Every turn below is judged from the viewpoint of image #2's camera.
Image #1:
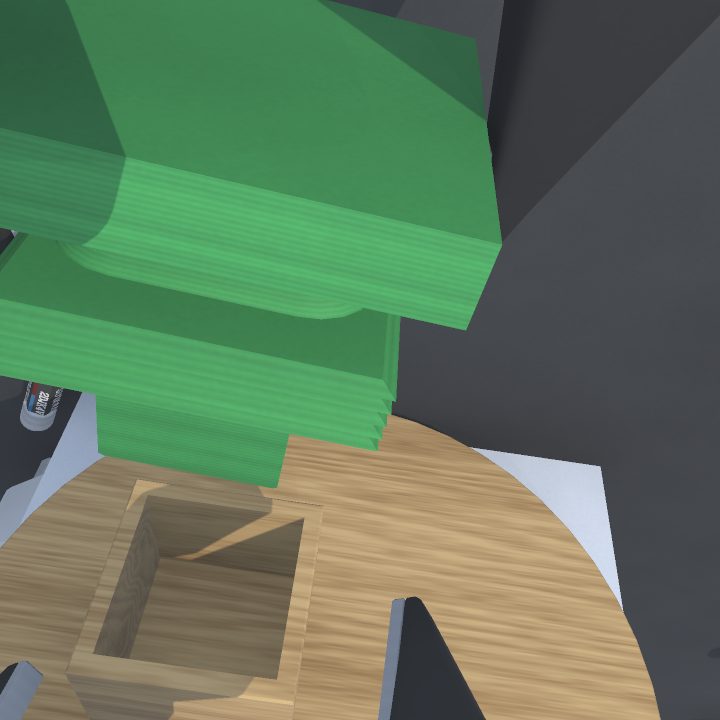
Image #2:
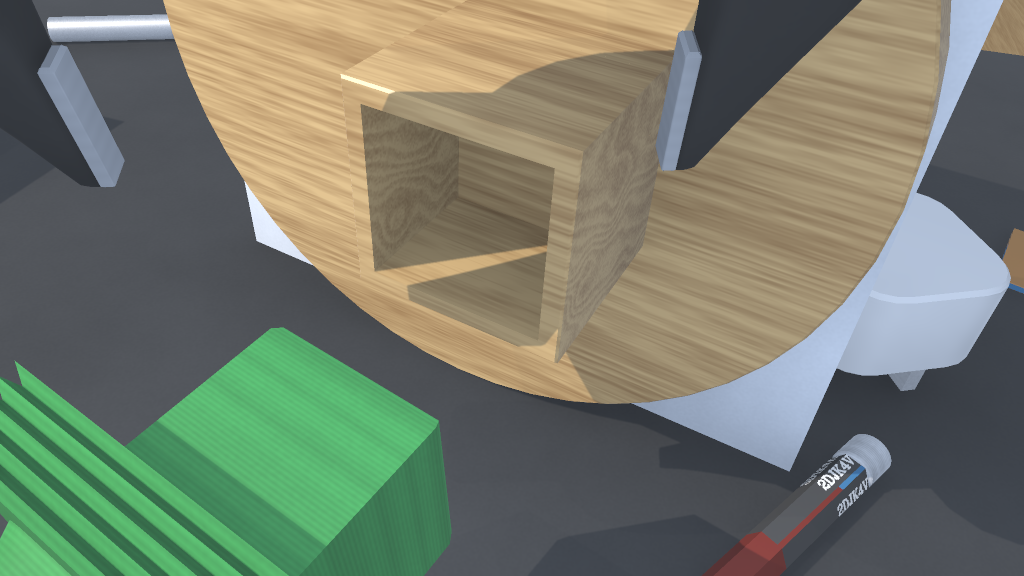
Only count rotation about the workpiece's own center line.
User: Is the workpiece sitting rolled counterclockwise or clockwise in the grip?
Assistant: Clockwise

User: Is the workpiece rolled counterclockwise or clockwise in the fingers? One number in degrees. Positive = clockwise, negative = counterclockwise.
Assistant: +7

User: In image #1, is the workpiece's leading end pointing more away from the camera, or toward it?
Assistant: Away
